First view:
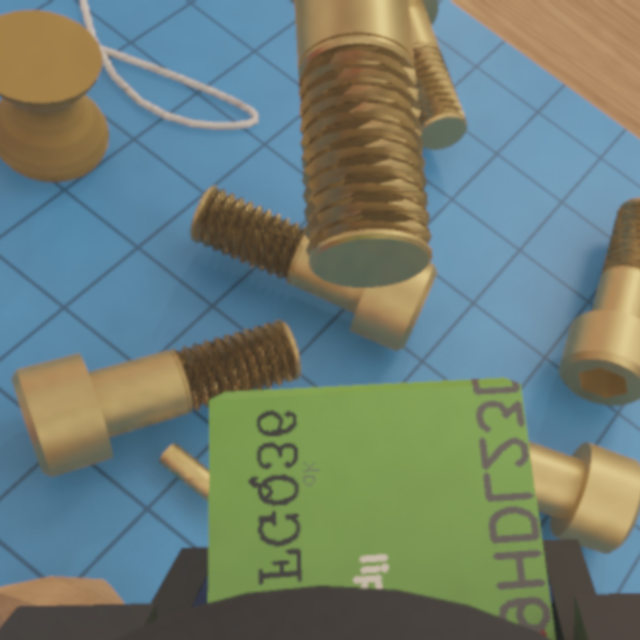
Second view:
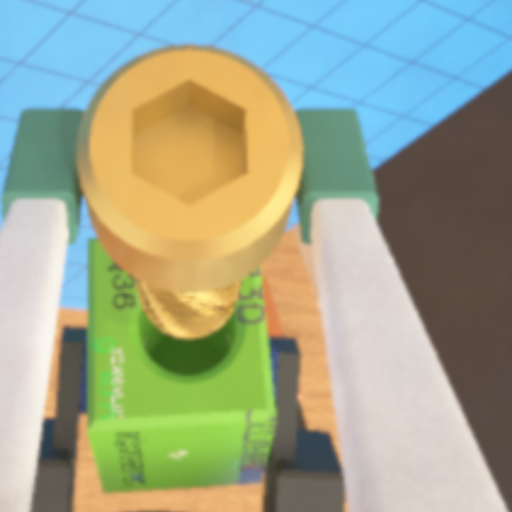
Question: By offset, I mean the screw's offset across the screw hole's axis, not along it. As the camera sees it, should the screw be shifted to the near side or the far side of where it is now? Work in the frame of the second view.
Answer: the far side
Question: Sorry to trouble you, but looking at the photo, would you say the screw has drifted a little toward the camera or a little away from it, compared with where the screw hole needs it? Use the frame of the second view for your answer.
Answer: toward
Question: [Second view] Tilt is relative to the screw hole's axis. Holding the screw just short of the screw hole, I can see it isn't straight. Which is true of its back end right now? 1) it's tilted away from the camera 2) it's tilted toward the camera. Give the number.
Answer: 2
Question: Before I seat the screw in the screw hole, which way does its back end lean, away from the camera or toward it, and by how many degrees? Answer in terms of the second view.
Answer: Toward the camera, by 6 degrees.
